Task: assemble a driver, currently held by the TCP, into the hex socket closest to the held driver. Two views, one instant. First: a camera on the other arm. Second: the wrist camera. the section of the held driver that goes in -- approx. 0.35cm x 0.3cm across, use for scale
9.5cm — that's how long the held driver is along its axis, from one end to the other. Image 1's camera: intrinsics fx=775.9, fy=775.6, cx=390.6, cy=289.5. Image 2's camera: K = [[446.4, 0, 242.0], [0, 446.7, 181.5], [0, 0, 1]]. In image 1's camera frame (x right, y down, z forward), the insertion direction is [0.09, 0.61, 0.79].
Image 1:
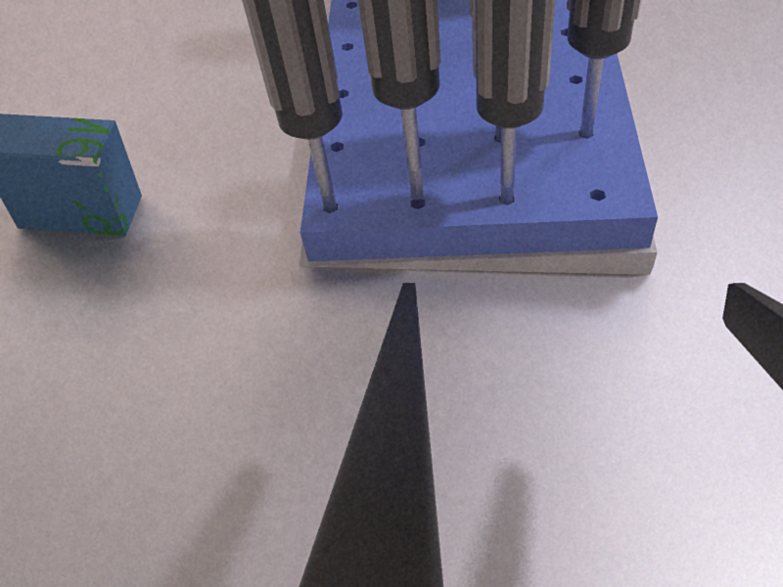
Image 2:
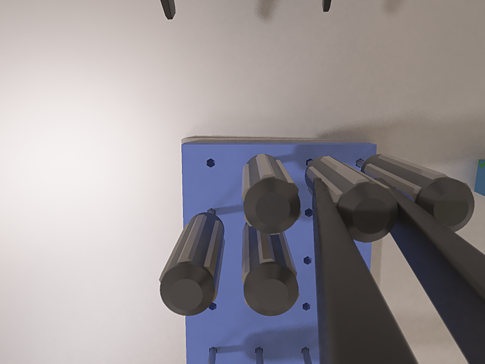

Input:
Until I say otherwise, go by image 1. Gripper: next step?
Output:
It's lined up and straight, so guide it straight in.

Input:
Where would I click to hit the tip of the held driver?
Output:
[417, 195]

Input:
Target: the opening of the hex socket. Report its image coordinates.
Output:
[417, 203]

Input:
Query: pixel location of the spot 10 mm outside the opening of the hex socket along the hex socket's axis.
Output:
[415, 174]

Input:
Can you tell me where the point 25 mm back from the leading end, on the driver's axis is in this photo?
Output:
[409, 117]

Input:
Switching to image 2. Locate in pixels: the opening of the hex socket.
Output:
[310, 163]

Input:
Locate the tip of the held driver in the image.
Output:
[310, 163]

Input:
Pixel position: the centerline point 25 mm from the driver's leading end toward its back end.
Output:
[320, 172]

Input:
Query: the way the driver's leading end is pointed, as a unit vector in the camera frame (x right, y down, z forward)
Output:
[0.00, -0.17, 0.99]

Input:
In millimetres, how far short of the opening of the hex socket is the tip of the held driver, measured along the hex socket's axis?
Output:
2.8 mm

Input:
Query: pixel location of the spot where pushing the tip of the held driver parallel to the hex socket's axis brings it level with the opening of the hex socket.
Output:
[310, 163]

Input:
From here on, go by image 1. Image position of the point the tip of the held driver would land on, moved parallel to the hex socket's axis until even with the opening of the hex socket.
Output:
[418, 203]
